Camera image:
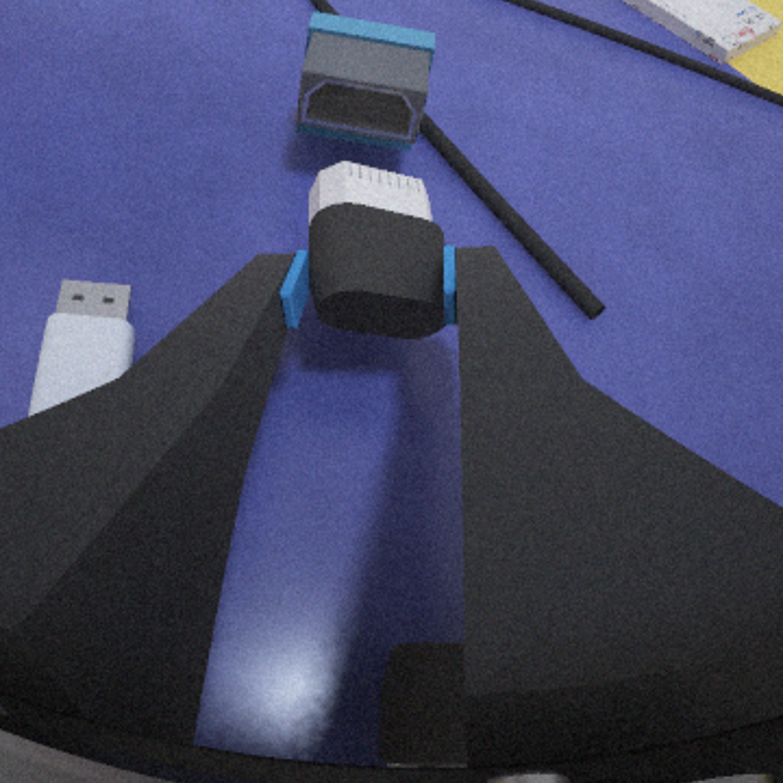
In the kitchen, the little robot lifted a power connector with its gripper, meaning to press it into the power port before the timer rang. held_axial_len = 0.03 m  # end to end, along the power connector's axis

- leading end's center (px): x=373, y=187
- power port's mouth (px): x=360, y=108
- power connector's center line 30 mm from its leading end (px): x=384, y=314
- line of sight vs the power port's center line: 37°
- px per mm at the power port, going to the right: 4.5
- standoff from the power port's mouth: 22.4 mm
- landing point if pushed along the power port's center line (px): x=380, y=119
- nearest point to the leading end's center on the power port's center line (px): x=349, y=176
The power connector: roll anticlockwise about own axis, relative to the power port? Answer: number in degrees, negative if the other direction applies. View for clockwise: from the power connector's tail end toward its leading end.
-13
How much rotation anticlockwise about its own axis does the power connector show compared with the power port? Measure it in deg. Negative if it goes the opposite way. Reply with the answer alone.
-13
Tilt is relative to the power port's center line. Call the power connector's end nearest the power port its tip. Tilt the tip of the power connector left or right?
Right
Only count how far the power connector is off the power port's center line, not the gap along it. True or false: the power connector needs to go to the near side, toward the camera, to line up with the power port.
True
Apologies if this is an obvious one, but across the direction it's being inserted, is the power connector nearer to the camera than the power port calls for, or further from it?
further
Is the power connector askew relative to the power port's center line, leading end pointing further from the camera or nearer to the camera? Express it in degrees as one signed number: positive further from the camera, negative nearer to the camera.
-3
